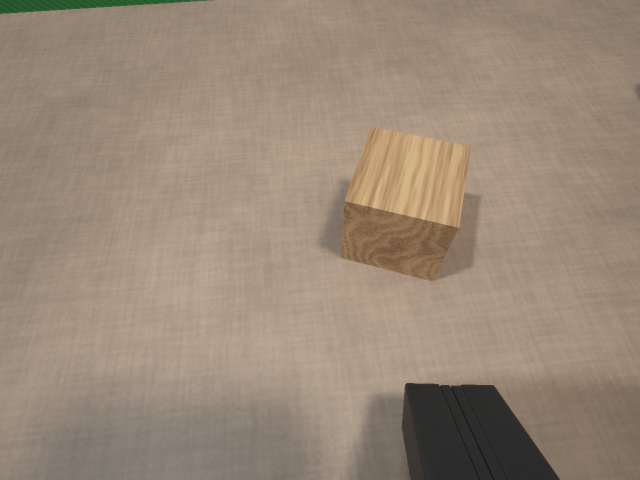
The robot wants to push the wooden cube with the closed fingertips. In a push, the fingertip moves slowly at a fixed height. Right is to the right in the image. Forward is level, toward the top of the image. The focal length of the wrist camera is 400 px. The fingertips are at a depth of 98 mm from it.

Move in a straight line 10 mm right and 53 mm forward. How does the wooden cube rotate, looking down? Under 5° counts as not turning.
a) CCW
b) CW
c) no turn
a

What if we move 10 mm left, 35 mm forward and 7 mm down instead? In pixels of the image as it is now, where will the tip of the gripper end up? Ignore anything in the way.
(390, 289)

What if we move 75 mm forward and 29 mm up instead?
(428, 107)

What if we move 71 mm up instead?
(637, 269)

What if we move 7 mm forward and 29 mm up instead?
(479, 343)

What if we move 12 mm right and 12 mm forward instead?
(486, 358)

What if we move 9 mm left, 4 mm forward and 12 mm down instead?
(399, 401)
